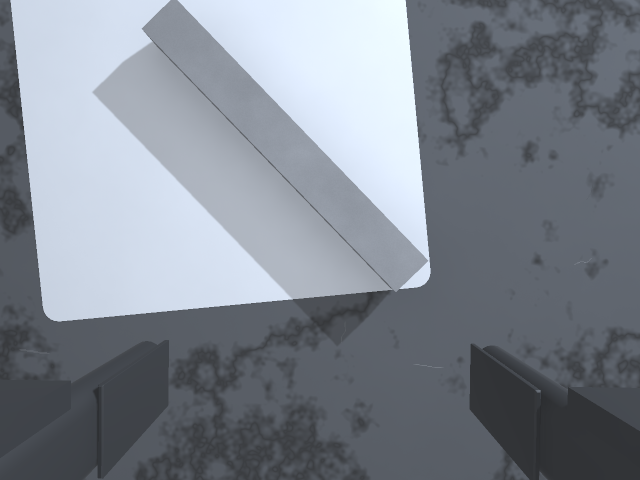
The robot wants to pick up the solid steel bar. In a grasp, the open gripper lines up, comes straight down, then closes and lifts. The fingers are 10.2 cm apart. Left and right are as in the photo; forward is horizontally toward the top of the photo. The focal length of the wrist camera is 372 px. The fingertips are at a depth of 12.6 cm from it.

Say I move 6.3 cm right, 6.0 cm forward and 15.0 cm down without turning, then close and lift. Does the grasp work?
No.

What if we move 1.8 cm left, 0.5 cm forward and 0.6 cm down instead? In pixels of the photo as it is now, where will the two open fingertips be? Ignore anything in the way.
[126, 351] and [413, 354]

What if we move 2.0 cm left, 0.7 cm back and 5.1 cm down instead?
[170, 347] and [384, 350]

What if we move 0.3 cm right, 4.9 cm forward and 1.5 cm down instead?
[192, 228] and [461, 231]

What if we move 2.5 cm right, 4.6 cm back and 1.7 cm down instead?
[252, 475] and [516, 478]
